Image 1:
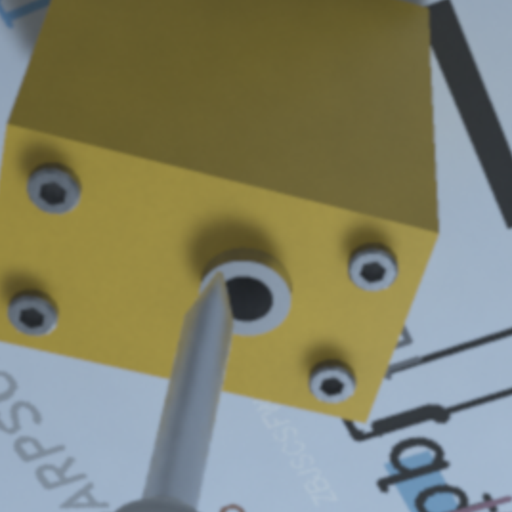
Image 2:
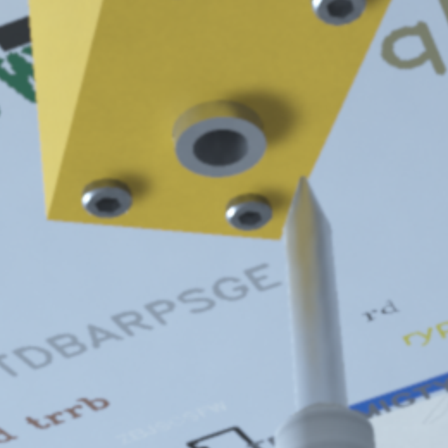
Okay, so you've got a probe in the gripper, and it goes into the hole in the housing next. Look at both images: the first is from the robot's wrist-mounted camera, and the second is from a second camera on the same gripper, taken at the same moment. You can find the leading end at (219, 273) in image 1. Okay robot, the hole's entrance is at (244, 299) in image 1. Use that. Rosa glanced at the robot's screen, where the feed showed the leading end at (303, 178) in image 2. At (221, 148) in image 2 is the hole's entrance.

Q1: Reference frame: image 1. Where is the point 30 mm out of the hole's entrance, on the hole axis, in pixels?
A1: (222, 499)

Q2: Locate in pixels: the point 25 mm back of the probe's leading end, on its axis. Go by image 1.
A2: (178, 464)

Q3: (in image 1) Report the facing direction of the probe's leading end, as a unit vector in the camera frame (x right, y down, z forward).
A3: [0.07, -0.75, 0.66]

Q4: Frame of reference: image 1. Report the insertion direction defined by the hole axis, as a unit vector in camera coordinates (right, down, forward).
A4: [0.00, -0.69, 0.73]

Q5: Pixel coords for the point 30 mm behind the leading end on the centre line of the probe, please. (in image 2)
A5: (322, 411)

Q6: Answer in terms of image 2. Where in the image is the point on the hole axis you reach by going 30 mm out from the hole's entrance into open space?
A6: (260, 383)

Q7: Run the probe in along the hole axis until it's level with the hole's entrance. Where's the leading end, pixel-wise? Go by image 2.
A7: (293, 132)

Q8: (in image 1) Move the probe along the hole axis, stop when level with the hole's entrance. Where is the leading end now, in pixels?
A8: (224, 236)

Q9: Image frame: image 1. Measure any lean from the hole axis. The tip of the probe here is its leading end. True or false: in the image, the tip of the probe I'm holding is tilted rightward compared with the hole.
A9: True

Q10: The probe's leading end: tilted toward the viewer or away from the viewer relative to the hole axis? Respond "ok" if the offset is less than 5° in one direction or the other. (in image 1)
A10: Toward

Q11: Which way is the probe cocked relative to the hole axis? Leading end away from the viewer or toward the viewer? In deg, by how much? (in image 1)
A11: Toward, 6°

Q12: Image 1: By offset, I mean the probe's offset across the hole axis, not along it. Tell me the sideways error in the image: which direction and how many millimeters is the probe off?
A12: Left, 3 mm

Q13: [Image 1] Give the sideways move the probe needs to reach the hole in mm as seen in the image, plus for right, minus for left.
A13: +3 mm

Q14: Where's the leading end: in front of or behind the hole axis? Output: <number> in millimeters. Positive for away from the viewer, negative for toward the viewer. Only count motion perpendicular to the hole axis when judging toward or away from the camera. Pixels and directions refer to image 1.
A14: -7

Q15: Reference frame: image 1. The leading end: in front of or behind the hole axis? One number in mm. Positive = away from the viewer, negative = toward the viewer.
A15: -7

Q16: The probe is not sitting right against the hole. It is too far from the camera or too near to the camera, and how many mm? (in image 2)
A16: Too near to the camera, by 1 mm.

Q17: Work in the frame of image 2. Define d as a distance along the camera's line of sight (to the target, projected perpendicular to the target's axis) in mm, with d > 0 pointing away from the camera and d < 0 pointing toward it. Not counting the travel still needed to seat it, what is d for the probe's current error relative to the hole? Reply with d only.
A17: -1
